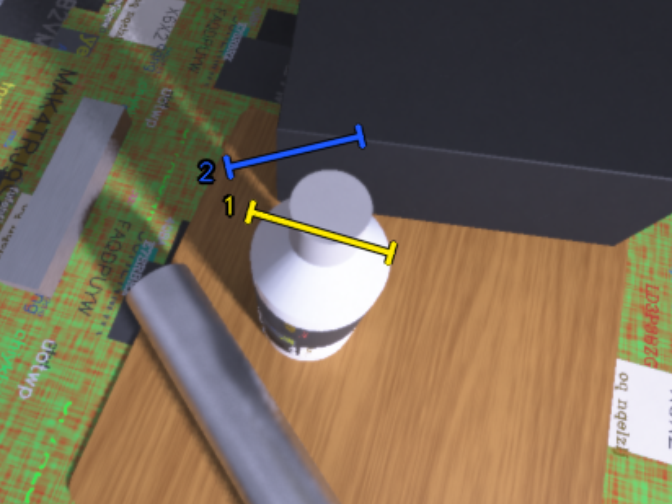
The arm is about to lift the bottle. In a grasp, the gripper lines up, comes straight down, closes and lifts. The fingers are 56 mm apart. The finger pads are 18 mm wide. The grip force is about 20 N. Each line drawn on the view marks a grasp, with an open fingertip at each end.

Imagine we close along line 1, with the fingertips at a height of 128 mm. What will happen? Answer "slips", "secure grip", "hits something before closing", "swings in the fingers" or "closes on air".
secure grip
